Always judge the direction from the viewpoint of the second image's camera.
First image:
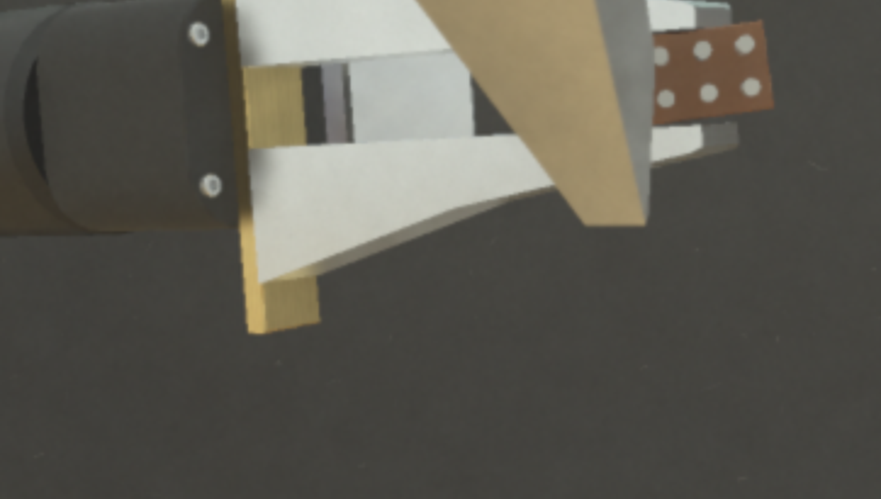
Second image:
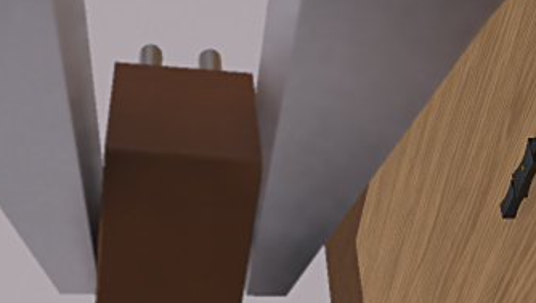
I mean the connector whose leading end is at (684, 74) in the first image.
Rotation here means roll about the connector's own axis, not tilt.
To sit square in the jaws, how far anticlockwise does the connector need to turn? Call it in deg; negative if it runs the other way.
5
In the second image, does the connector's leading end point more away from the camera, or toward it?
Away
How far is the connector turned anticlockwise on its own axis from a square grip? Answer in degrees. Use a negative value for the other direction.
-5
